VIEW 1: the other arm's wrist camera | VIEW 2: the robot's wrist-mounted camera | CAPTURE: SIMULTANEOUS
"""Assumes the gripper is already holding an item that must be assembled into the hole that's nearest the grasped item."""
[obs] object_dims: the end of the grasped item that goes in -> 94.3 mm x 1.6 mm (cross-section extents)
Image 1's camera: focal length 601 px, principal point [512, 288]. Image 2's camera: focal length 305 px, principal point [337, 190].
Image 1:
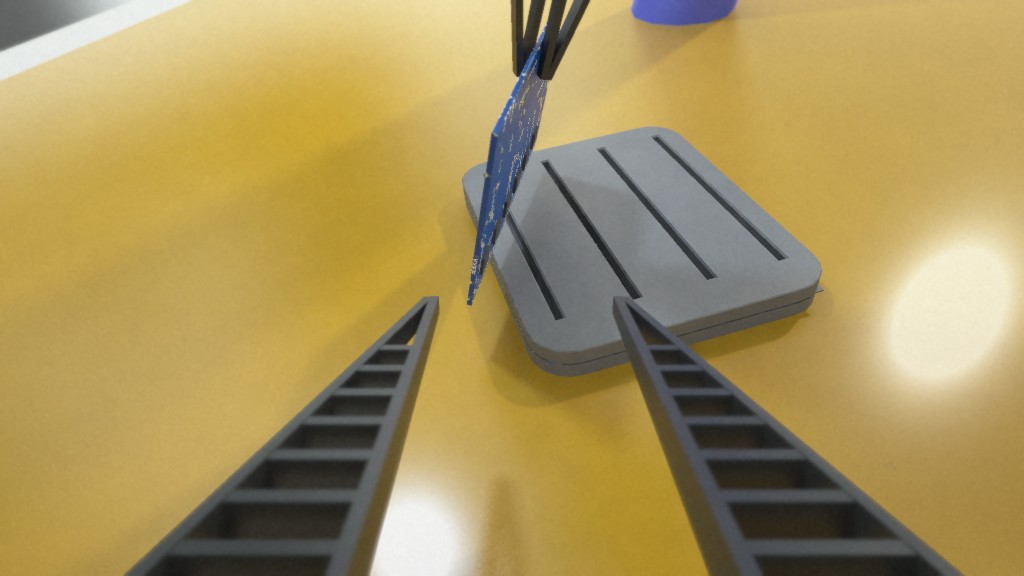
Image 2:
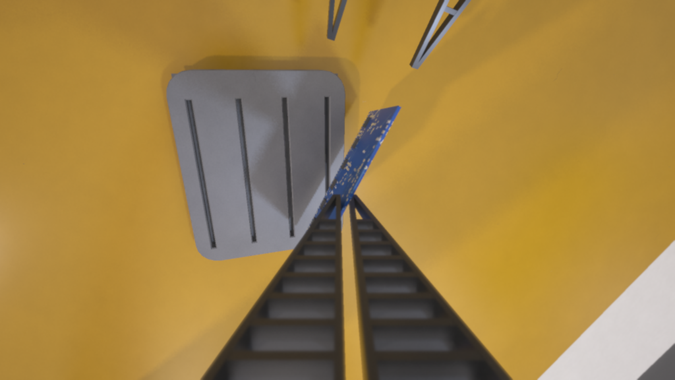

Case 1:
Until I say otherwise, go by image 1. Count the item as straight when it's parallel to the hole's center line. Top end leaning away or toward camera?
toward
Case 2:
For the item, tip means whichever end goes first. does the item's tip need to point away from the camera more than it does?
no
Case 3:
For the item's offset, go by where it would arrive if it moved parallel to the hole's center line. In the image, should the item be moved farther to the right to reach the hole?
Yes
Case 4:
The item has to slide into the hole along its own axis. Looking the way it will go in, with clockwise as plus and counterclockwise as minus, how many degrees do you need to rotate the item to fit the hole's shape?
-30°
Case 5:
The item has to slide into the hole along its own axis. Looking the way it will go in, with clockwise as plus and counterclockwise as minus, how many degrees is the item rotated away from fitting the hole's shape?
+30°
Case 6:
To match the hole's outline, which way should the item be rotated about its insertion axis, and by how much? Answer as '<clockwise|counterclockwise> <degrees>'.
counterclockwise 30
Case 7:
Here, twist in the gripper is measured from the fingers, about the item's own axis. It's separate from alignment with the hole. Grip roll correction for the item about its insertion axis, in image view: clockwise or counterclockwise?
counterclockwise
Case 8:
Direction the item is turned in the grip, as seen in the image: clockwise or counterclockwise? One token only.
clockwise
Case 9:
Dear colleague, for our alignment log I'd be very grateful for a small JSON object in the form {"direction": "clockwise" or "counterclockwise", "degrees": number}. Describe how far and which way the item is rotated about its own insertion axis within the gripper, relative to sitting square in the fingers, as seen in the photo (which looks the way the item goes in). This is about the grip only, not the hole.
{"direction": "clockwise", "degrees": 28}
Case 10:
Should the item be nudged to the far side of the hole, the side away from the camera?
No
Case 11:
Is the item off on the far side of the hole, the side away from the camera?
Yes
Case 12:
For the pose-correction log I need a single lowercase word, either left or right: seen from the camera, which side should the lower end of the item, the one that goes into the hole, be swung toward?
right
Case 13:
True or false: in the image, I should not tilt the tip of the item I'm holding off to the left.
True
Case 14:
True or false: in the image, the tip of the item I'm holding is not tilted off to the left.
False
